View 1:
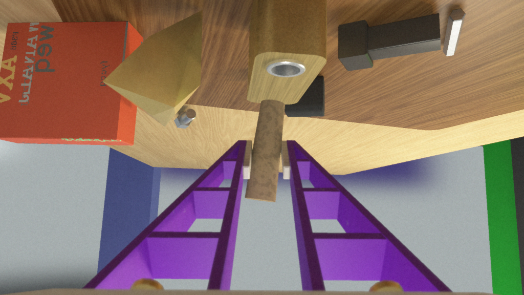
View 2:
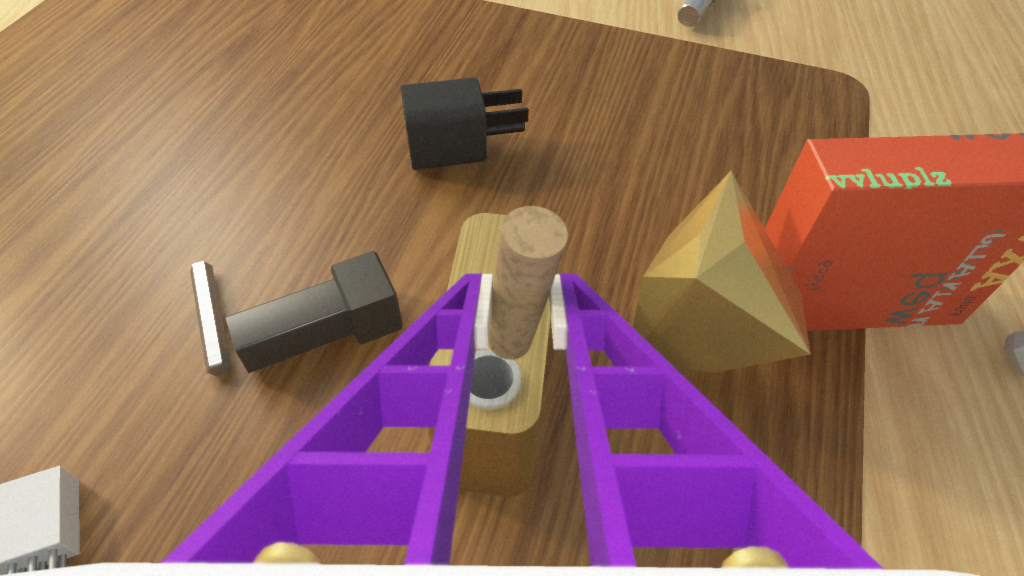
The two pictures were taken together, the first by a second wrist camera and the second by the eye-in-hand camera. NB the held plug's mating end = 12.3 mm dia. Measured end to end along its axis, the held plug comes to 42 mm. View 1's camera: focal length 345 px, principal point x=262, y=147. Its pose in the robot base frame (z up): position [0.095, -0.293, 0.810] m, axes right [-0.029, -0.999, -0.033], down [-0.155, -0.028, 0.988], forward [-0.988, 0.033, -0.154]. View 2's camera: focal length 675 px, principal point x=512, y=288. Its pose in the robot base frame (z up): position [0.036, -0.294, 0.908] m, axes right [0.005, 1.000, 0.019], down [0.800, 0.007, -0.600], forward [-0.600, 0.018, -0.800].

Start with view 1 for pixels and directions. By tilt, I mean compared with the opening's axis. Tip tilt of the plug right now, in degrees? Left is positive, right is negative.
-6°

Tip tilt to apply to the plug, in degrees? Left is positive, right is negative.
+6°

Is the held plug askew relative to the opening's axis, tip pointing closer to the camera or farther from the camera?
farther

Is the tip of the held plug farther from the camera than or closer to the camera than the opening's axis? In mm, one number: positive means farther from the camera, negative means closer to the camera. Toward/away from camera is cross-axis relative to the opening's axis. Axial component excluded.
2

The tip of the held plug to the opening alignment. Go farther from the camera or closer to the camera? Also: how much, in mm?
closer, 2 mm

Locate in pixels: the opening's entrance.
x=285, y=70

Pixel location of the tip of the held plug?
x=272, y=103

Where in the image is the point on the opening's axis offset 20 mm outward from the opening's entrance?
x=284, y=114

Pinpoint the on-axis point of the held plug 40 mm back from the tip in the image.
x=260, y=194

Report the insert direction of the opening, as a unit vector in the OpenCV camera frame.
[0.03, -0.99, 0.15]

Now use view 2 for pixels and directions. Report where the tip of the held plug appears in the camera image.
x=509, y=340

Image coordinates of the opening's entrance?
x=488, y=376

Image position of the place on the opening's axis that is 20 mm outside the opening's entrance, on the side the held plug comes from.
x=487, y=335

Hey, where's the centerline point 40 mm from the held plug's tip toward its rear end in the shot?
x=533, y=239

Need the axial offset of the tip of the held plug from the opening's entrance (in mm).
15 mm

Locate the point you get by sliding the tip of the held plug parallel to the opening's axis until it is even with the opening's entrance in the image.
x=508, y=370

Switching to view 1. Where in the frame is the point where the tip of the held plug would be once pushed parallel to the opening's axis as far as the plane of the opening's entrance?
x=273, y=71

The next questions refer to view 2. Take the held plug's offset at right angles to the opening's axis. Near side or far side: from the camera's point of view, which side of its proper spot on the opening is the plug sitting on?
Far side

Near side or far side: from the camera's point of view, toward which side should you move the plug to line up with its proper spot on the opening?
Near side

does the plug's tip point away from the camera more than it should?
yes

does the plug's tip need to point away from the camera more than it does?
no
